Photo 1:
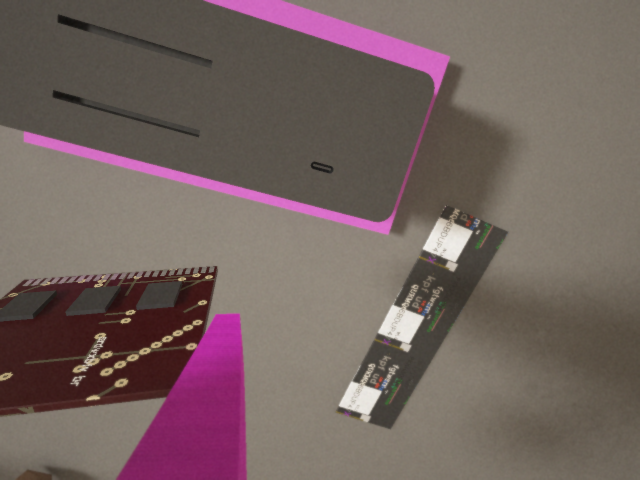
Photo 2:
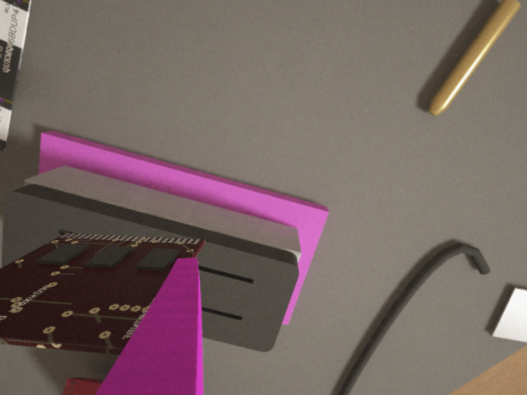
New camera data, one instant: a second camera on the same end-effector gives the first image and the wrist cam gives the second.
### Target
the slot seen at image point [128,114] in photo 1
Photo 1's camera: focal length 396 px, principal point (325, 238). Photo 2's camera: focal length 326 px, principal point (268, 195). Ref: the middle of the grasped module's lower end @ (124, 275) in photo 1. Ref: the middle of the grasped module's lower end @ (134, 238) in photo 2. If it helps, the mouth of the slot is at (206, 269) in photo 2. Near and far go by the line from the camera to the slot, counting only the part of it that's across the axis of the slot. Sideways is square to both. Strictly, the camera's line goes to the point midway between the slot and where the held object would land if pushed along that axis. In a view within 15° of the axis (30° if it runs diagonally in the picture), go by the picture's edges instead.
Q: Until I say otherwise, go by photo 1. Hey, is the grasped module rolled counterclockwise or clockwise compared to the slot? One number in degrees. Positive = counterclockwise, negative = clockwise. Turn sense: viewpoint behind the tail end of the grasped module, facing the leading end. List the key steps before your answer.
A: Across its leading end, its midline runs from (27, 282) to (216, 268)
Matched to the slot, that would run from (24, 258) to (215, 290)
So it's rolled about 16° counterclockwise
Answer: 16
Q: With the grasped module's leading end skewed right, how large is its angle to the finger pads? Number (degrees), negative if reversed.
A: -8
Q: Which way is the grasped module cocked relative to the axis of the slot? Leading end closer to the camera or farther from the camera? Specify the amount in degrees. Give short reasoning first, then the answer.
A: Leading end at (124, 275)
30 mm back along its center line: (76, 342)
If it were straight, that would be at (58, 340)
The difference has a component of 12.3 px closer to the camera
At about 4.93 px/mm, that's 12.3 / 4.93 = 2.5 mm
Its tail end leans asin(2.5 / 30) = 5° that way, so its leading end points farther from the camera
Answer: 5° farther
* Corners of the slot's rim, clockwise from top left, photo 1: (52, 89), (200, 130), (198, 137), (52, 97)
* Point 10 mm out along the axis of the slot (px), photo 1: (115, 115)
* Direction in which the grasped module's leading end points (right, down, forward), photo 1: [-0.16, -0.35, 0.92]
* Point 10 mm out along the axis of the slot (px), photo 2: (201, 280)
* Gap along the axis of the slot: 46.4 mm
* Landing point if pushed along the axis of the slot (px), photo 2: (176, 194)
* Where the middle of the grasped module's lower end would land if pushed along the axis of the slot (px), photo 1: (176, 223)
